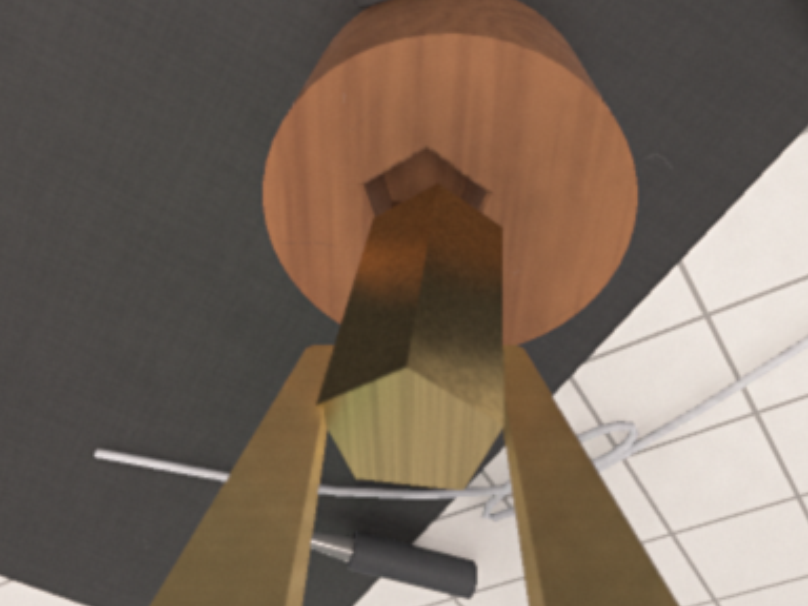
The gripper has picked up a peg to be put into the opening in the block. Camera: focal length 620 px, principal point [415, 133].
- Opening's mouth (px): [424, 207]
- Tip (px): [437, 239]
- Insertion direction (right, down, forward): [0.05, -0.42, 0.91]
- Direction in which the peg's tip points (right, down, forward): [0.12, -0.47, 0.87]
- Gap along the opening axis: 15 mm
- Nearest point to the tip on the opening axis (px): [421, 241]
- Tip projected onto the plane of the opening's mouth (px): [437, 205]
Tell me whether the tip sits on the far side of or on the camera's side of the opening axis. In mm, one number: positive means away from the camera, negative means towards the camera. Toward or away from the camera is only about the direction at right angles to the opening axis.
-1
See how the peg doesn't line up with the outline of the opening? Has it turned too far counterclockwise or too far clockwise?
counterclockwise
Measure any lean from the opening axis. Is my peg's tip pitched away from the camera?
No.
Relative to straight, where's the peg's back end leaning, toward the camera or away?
It's leaning away from the camera.
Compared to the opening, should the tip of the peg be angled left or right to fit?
Left.
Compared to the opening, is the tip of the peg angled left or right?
Right.
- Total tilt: 6°
